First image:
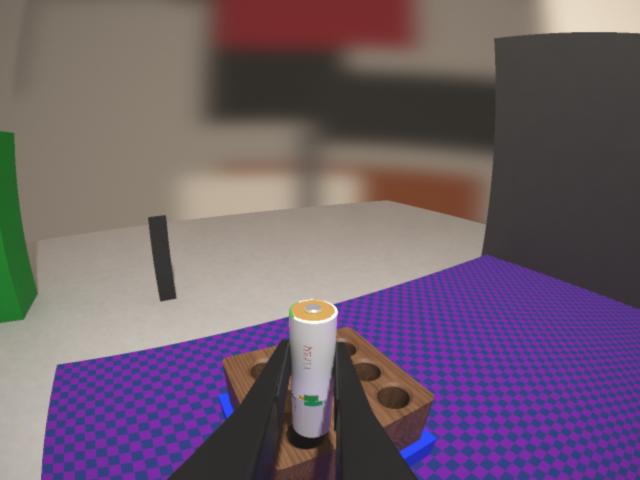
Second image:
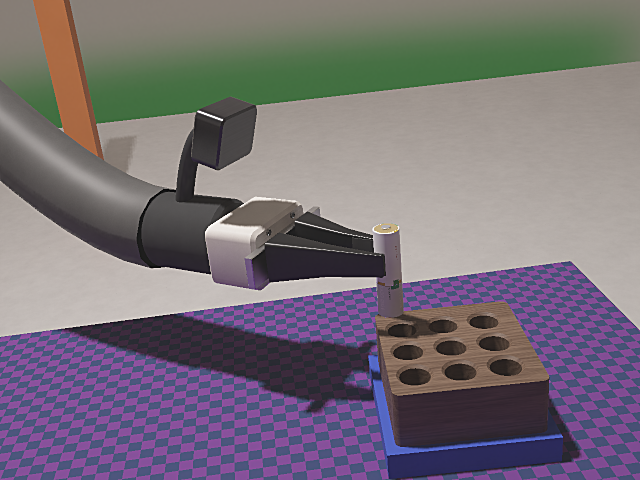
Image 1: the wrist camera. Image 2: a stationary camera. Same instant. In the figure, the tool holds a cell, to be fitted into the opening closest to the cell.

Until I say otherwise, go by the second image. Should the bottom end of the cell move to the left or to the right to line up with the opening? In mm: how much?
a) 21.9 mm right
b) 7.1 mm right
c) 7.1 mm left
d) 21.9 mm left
b
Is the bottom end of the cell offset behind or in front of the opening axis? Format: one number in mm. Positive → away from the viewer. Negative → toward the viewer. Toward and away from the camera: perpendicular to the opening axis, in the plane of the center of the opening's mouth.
-0.6
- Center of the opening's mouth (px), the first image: (305, 432)
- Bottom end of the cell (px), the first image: (311, 423)
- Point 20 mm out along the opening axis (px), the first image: (305, 407)
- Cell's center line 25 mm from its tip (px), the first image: (312, 388)
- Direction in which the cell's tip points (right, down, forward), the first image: [-0.02, 0.96, 0.28]
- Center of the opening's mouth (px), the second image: (401, 328)
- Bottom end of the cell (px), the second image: (391, 311)
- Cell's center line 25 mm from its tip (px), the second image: (389, 280)
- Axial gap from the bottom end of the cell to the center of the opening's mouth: 14.6 mm
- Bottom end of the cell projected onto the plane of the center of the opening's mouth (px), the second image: (392, 329)
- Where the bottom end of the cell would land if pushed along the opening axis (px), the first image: (311, 441)
